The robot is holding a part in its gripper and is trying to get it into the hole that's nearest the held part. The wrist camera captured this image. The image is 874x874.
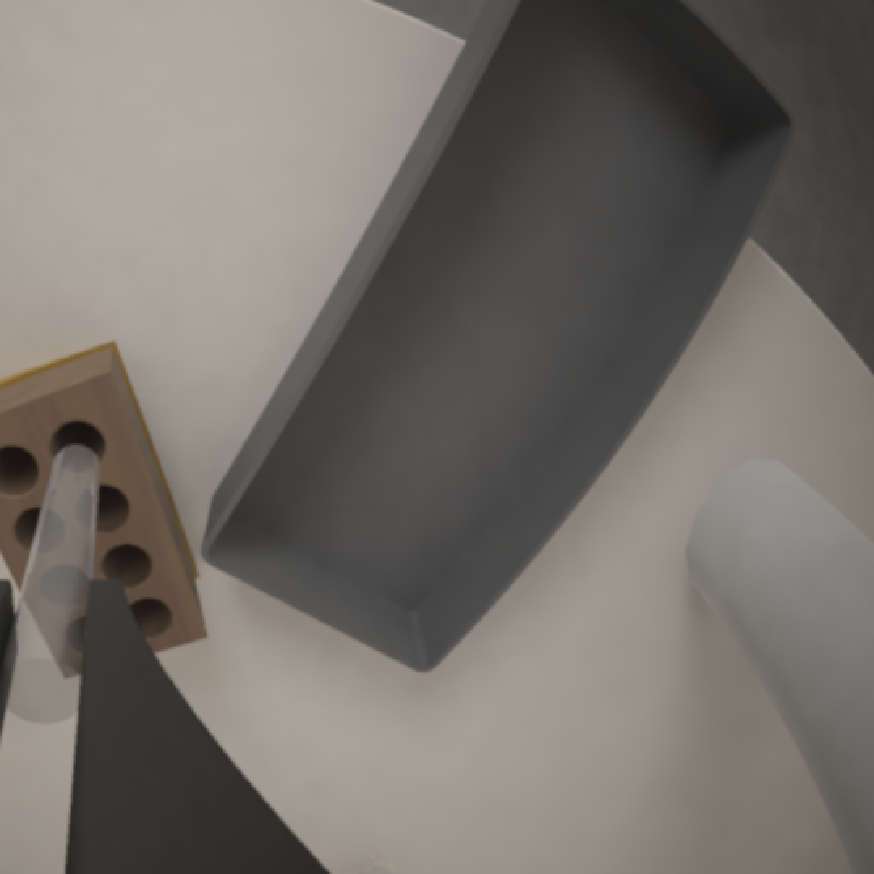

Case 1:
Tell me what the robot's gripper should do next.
It's lined up and straight, so slide it straight in.

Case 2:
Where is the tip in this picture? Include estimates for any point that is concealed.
(76, 465)

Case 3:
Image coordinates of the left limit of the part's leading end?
(56, 462)

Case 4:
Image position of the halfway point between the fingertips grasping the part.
(52, 616)

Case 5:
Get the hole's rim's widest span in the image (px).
55 px

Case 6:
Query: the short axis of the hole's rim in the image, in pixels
51 px

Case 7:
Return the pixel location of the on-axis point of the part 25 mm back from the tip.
(71, 498)
